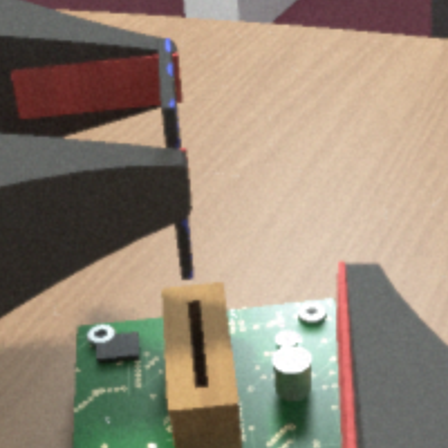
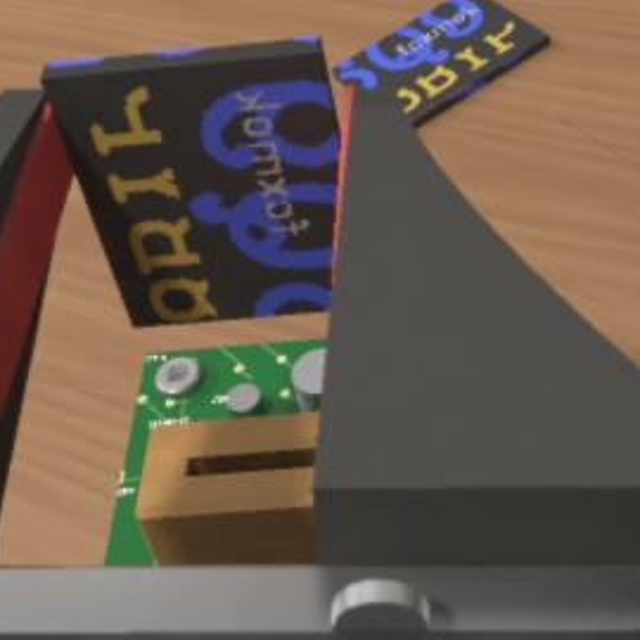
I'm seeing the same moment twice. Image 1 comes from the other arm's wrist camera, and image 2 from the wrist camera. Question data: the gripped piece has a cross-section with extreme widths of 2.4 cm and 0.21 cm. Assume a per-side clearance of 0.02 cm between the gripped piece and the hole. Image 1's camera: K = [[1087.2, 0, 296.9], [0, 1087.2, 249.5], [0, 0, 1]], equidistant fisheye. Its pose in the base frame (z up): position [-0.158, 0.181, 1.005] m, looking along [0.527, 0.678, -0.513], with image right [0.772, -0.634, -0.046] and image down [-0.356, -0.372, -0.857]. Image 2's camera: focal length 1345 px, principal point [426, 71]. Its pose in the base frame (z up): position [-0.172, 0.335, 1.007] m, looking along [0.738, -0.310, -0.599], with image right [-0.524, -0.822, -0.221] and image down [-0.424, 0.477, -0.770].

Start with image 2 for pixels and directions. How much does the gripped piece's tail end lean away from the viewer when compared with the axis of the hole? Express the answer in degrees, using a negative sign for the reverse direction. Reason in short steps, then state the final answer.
If it were straight, the gripped piece would be seen about 44° from end-on
It's seen about 44° from end-on
Its tail end leans 44 - 44 = 0°
So: 0

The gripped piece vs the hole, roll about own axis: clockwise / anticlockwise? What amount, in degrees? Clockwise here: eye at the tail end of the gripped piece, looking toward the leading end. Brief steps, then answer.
Across its leading end, its midline runs from [135, 321] to [373, 301]
Matched to the hole, that would run from [135, 321] to [373, 301]
So it's rolled about 0°
So: 0 degrees

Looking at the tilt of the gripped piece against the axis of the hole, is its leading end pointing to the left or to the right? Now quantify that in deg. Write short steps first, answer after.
Leading end at [253, 311]
30 mm back along its center line: [185, 74]
If it were straight, that would be at [184, 74]
The difference has a component of 0.0 px to the right
At about 11.89 px/mm, that's 0.0 / 11.89 = 0.0 mm
Its tail end leans asin(0.0 / 30) = 0° that way
So: 0 degrees

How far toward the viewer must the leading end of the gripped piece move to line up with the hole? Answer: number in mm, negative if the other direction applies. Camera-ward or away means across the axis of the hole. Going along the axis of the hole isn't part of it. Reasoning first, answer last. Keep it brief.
Image 2: leading end at [253, 311], hole at [295, 458]
Image 1: leading end at [184, 237], hole at [197, 342]
Let g be the gap along the axis, d the offset away from image 2's camera, and s the offset to the right in image 2
s ≈ 0.1 mm
In image 2 it looks 14.7 mm out along the axis: 0.62 g + 0.79 d = 14.7
In image 1 it looks -0.1 mm across the axis (right is positive): 0.96 d + 0.28 s = -0.1
Solving: g = 23.9 mm, d = -0.1 mm
So: -0.1
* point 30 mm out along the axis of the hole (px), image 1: [181, 208]
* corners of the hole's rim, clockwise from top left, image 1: [187, 301], [200, 299], [208, 386], [194, 388]
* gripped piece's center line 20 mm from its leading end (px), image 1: [173, 136]
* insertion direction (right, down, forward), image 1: [0.03, 0.80, 0.60]
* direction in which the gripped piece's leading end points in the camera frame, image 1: [0.03, 0.80, 0.60]
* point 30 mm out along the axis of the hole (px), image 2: [240, 269]
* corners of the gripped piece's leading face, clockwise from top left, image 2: [136, 313], [374, 293], [373, 309], [133, 329]
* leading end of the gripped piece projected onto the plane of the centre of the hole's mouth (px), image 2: [296, 459]
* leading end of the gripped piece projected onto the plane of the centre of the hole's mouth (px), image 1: [197, 342]
